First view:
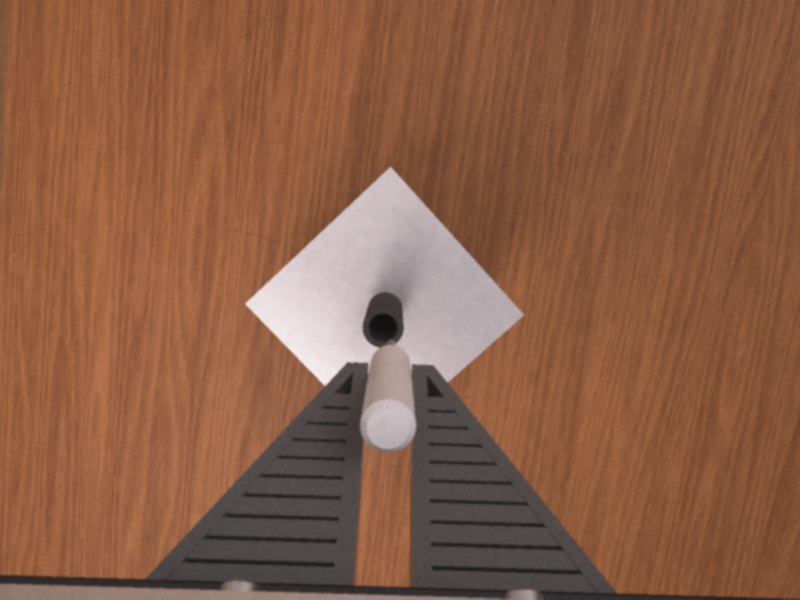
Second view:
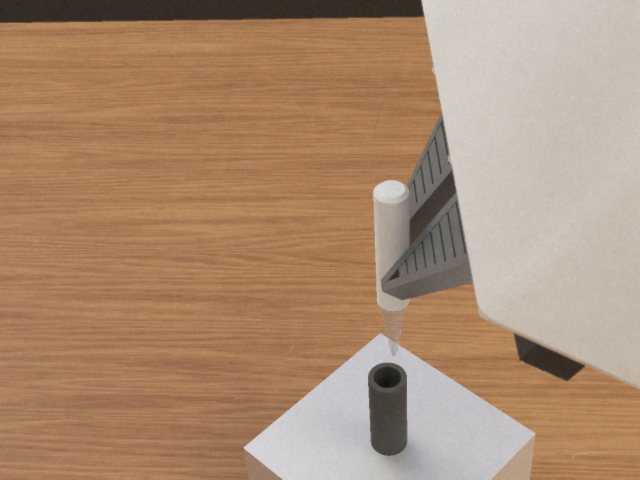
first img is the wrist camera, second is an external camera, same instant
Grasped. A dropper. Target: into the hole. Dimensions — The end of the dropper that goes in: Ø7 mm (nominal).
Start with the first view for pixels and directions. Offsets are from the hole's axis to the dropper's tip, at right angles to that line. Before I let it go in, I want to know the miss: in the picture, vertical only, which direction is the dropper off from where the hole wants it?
Down

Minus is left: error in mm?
2.2 mm

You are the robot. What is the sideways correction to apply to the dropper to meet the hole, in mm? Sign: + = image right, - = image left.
-2.2 mm
